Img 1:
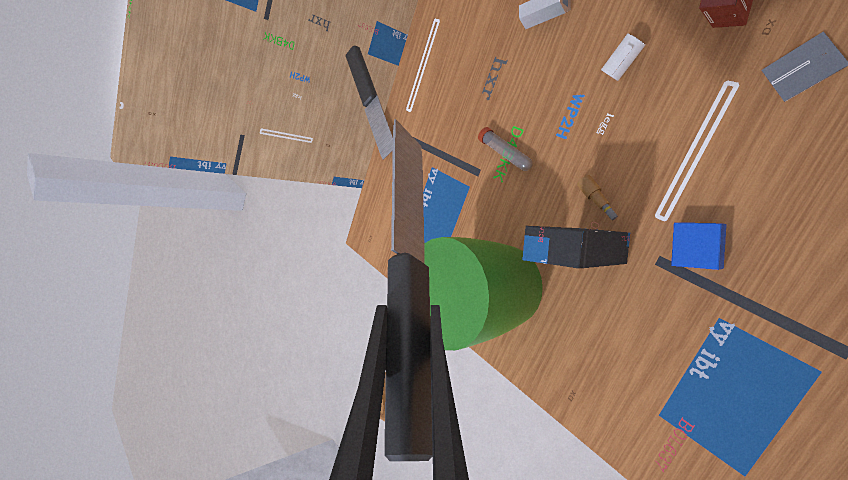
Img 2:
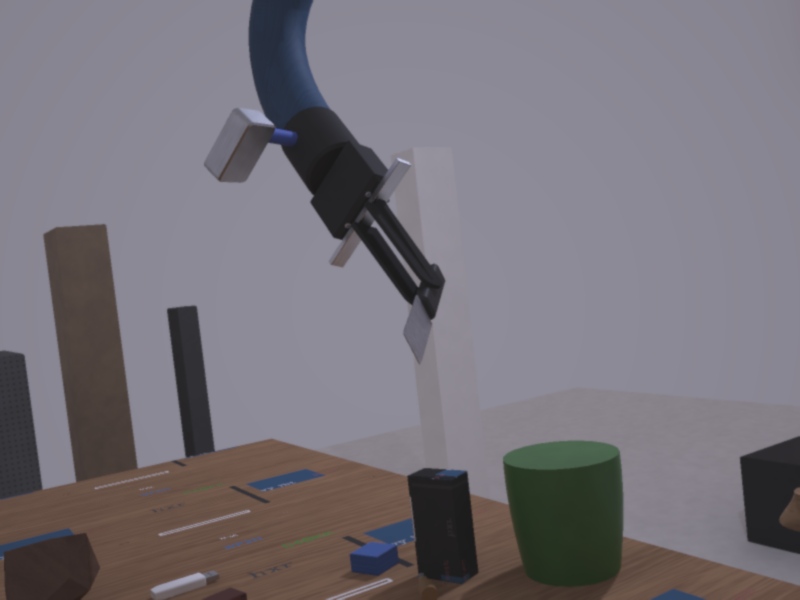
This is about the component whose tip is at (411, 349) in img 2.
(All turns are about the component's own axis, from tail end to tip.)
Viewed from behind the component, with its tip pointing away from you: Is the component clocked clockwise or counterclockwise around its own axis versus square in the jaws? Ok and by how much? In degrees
30 deg counterclockwise
